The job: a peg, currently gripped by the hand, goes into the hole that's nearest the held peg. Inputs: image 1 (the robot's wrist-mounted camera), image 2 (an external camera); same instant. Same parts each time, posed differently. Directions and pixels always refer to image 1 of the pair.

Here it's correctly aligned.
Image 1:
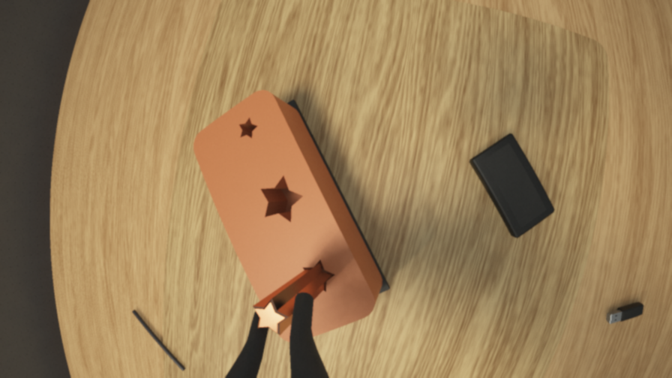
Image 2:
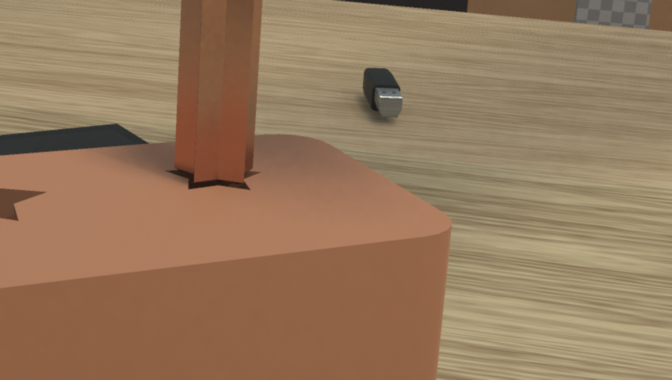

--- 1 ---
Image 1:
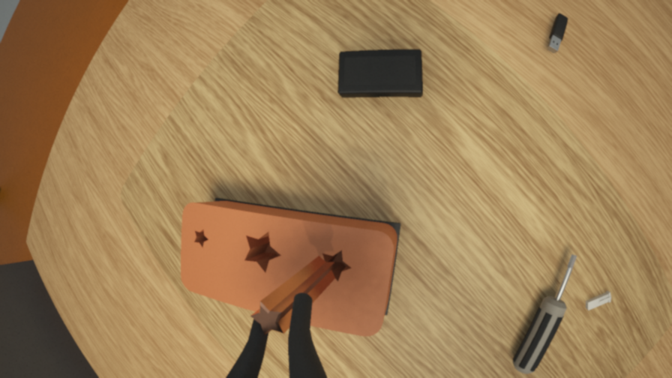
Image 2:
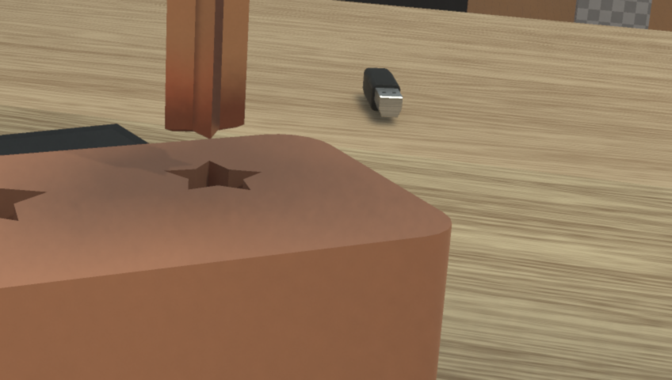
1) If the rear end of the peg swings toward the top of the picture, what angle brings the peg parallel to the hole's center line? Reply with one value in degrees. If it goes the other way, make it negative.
6
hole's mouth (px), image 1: (334, 265)
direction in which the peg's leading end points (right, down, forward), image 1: [0.31, -0.10, 0.94]
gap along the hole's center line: 11.1 mm

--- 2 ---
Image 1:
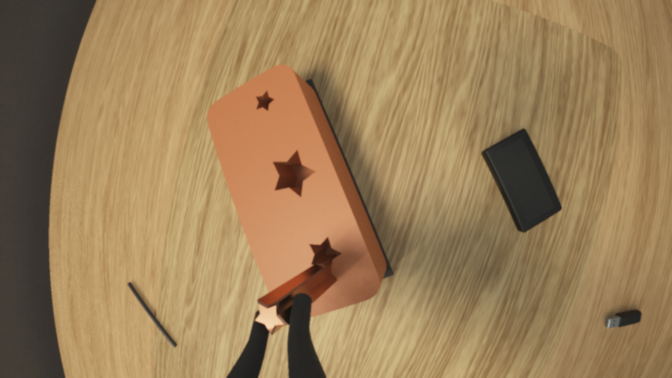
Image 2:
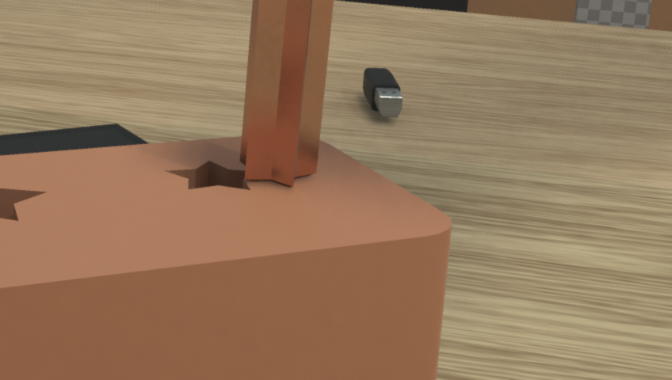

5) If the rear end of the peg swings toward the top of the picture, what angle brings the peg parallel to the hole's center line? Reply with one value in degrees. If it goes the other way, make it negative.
1
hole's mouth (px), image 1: (324, 254)
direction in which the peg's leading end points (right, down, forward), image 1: [0.30, -0.01, 0.95]
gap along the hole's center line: 0.6 mm

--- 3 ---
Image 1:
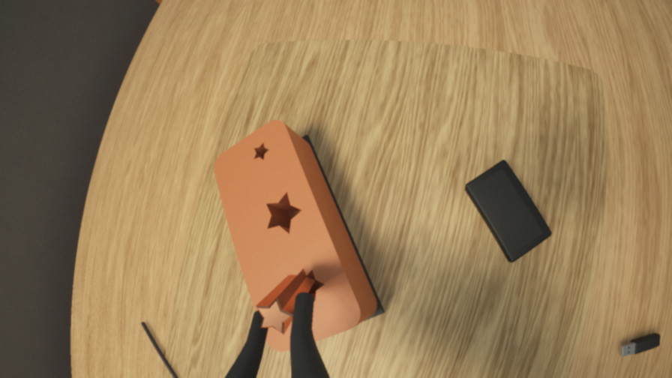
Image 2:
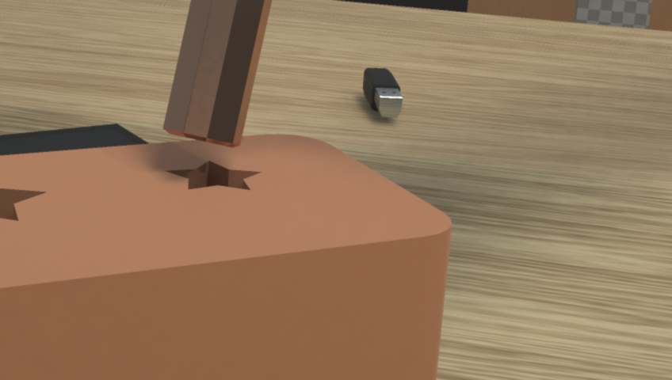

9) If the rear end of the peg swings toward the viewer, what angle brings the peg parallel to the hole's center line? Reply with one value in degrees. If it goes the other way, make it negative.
-15
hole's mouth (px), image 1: (308, 285)
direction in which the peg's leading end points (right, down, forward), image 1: [0.06, 0.07, 1.00]
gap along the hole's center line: 7.7 mm
